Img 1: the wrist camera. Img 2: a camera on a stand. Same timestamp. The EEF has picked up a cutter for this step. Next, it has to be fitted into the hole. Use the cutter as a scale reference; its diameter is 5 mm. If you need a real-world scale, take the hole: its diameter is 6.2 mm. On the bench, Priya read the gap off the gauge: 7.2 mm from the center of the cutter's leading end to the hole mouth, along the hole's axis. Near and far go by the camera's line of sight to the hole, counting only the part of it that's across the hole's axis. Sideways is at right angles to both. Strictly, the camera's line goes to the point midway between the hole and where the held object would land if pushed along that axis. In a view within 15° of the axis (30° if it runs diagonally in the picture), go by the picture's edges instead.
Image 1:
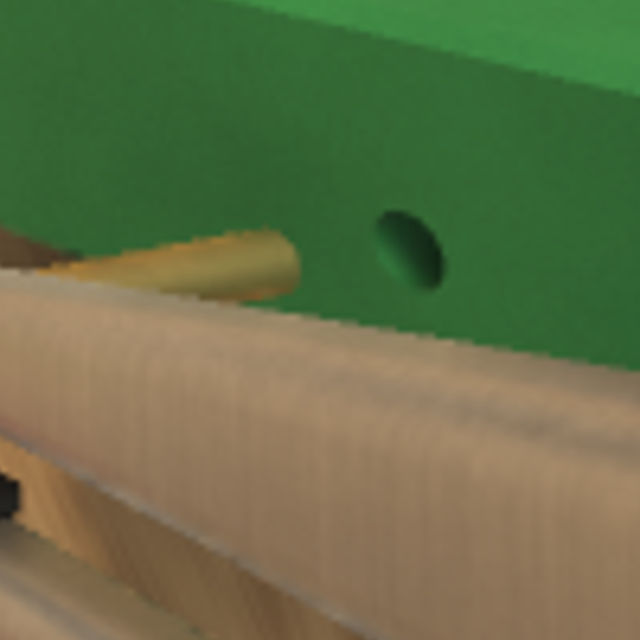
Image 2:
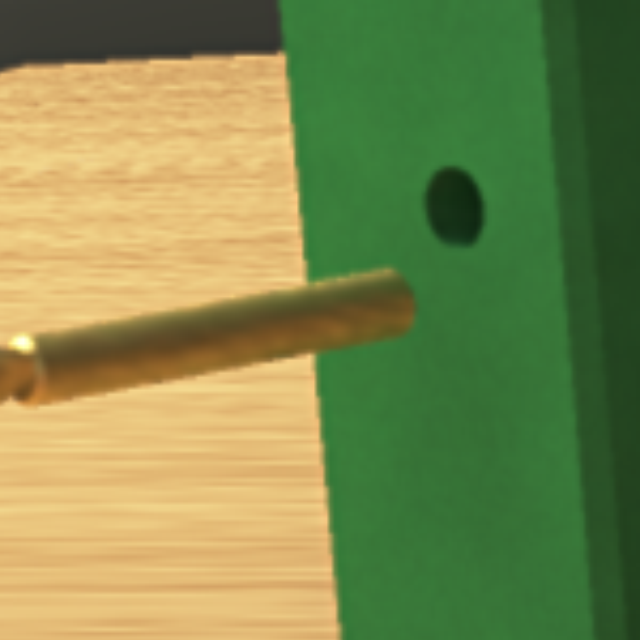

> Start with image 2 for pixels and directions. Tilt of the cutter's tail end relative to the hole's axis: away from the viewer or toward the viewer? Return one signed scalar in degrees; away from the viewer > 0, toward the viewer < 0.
5
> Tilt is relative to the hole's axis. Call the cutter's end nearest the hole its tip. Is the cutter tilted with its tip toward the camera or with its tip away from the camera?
It's tilted 5° with its tip toward the camera.
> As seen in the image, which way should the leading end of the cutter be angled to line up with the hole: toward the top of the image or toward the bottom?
top
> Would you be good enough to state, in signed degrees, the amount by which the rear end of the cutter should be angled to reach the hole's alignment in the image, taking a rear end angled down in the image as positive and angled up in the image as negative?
+2°
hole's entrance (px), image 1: (408, 250)
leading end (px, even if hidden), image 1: (277, 260)
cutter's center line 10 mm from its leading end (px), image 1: (180, 279)
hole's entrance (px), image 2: (454, 207)
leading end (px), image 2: (398, 302)
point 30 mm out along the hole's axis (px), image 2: (150, 275)
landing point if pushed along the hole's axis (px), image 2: (468, 286)
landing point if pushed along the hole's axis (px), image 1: (345, 239)
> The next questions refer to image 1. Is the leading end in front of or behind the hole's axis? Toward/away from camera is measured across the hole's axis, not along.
behind
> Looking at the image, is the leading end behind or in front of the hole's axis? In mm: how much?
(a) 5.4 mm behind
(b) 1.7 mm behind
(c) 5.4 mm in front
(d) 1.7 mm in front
a
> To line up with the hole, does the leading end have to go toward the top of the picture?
no
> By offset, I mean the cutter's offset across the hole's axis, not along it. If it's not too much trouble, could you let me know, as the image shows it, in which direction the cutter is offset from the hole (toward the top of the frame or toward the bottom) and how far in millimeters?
Toward the top of the frame, 2.1 mm
